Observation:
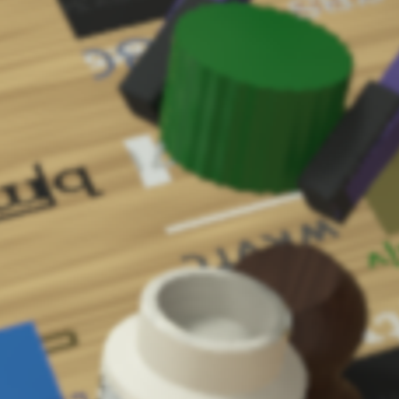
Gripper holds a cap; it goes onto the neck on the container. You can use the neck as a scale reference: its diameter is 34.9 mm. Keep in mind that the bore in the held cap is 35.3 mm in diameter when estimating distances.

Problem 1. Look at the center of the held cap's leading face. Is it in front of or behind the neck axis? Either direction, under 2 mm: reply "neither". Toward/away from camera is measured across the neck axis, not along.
neither
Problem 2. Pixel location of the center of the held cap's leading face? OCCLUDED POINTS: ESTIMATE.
[246, 148]
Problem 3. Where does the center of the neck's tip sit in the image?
[217, 306]
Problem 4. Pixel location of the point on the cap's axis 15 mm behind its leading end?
[257, 89]
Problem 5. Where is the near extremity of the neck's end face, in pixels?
[210, 345]
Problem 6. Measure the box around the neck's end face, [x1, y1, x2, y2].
[145, 267, 287, 348]
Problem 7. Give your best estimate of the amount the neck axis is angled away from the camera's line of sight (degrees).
57
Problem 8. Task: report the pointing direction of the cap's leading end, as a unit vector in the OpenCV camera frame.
[-0.24, 0.77, 0.59]
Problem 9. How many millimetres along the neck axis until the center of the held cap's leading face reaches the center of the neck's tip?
42.5 mm
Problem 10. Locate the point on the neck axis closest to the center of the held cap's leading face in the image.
[246, 148]
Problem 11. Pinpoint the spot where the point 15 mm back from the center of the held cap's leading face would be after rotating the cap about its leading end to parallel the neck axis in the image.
[257, 89]
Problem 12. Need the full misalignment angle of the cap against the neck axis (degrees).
0
